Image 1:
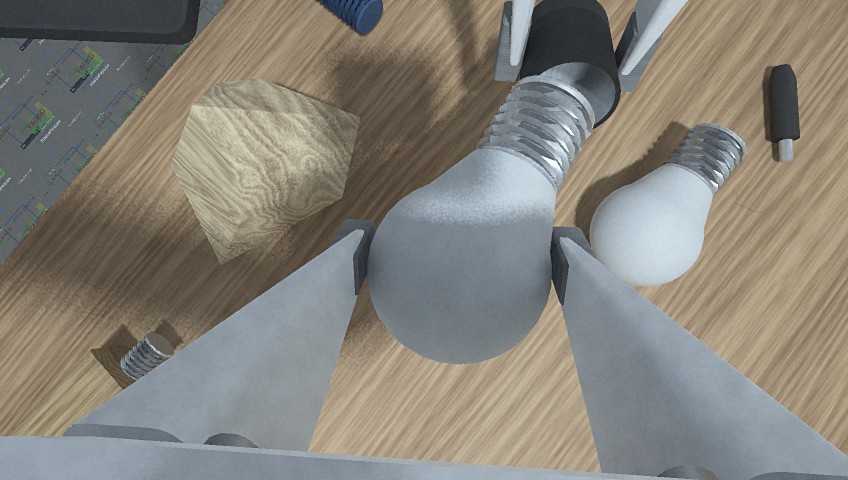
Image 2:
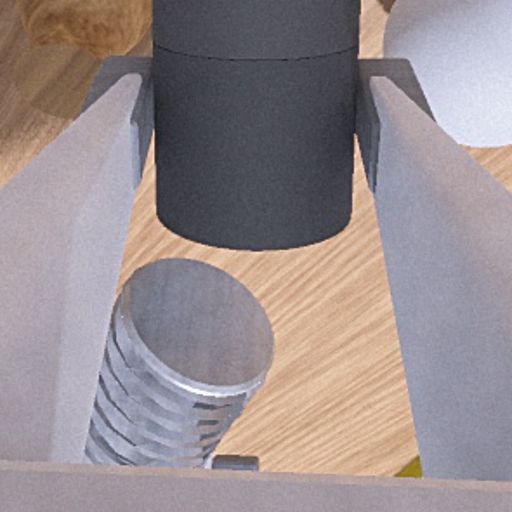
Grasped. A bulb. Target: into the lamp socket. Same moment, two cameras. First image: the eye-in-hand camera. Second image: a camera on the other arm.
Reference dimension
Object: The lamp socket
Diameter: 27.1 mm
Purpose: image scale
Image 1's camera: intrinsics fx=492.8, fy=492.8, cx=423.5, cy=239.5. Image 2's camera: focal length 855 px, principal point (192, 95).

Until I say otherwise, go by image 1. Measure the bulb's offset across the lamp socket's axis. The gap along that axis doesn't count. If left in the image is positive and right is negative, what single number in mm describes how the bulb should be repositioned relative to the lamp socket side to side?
-4.7 mm
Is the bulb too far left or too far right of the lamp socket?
left
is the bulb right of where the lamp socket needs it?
no
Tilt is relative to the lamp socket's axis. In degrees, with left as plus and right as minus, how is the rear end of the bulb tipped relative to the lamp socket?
+28°
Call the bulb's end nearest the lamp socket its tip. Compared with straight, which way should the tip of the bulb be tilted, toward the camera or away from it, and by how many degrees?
Away from the camera, 10°
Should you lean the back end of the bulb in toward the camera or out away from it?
toward
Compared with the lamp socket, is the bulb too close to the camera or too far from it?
Too close
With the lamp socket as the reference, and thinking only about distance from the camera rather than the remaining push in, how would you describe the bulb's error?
Closer to the camera than the target
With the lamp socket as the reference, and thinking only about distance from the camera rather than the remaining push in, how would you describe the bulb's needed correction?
Further from the camera
